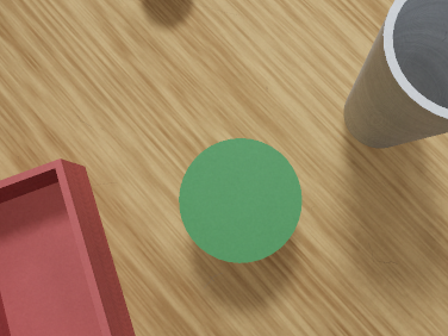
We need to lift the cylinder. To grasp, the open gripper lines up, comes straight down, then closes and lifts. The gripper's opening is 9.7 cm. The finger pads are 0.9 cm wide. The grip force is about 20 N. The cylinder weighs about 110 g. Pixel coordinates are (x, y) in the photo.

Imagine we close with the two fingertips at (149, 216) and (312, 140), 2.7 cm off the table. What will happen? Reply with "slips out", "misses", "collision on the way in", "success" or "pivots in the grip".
success
